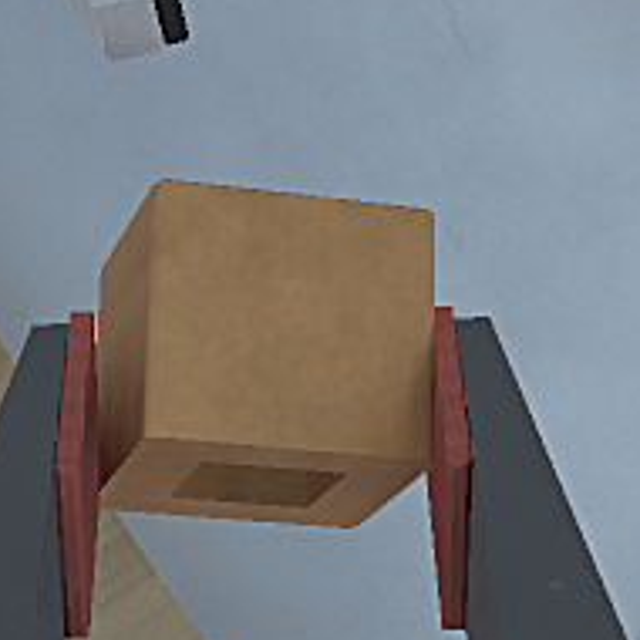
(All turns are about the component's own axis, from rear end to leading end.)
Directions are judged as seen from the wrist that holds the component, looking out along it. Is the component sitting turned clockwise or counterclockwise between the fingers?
clockwise
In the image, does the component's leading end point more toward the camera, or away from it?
away
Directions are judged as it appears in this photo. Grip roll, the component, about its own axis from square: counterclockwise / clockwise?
clockwise
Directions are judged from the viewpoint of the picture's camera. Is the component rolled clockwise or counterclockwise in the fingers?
clockwise
